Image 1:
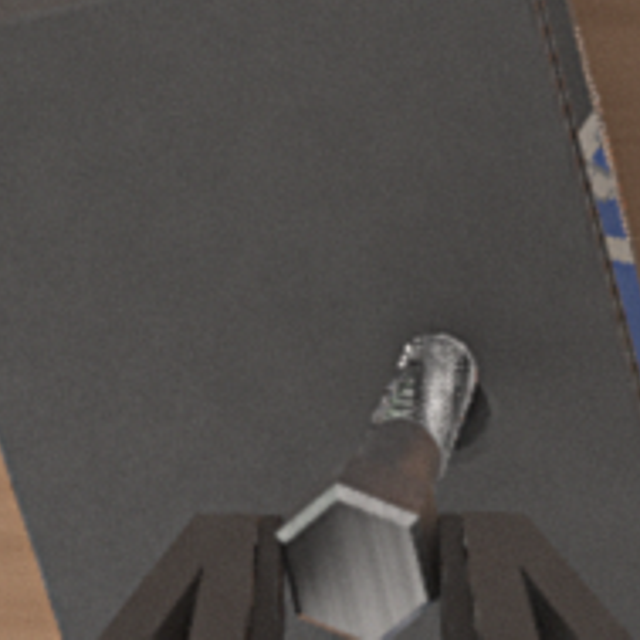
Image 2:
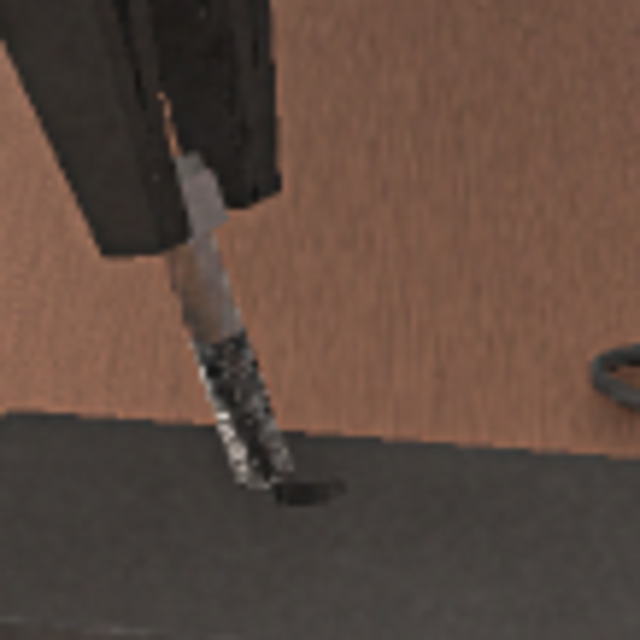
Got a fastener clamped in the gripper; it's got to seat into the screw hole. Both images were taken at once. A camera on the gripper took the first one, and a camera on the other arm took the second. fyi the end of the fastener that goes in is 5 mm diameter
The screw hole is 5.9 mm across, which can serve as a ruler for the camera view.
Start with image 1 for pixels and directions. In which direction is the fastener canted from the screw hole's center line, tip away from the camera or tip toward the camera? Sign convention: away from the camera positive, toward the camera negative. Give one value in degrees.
10
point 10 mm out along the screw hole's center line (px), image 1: (449, 506)

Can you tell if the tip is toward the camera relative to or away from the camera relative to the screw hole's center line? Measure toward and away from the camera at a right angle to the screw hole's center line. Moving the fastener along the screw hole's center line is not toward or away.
toward

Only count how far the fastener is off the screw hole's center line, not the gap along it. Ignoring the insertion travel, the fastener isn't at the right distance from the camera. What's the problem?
It's too close to the camera.
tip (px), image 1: (439, 369)
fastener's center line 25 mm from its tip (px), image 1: (367, 540)
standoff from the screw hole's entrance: 0.7 mm
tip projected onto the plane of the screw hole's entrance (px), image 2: (266, 482)
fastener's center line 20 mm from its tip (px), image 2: (194, 269)

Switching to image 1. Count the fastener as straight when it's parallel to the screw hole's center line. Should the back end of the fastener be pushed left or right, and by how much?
Right, 10°

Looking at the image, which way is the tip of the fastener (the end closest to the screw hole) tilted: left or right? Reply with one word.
right
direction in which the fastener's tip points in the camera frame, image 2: [0.28, 0.77, 0.57]
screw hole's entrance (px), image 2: (305, 488)
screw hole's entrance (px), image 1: (445, 416)
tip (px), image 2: (265, 475)
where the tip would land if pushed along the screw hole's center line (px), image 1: (438, 363)
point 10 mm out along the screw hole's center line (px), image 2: (298, 379)

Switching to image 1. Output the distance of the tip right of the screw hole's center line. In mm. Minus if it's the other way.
-0.2

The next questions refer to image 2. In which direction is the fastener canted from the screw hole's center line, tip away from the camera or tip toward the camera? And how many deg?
away, 3°
